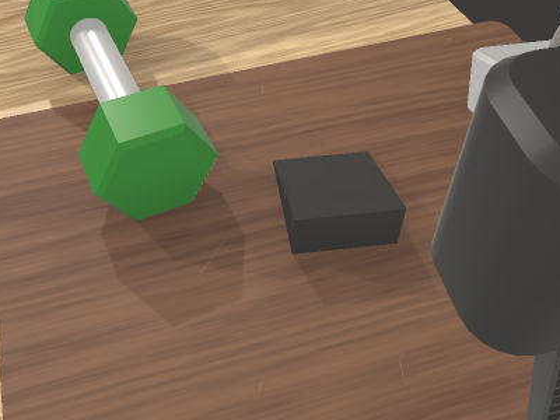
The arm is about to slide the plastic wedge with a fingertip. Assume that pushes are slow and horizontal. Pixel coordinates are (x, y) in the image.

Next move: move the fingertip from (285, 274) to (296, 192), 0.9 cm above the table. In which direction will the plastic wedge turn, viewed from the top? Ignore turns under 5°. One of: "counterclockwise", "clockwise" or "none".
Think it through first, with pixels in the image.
In the image, it goes mostly up.
The center of mass is at (336, 202).
The push's line passes left of the center of mass.
Pushing up, left of the center of mass, turns it clockwise.
Answer: clockwise
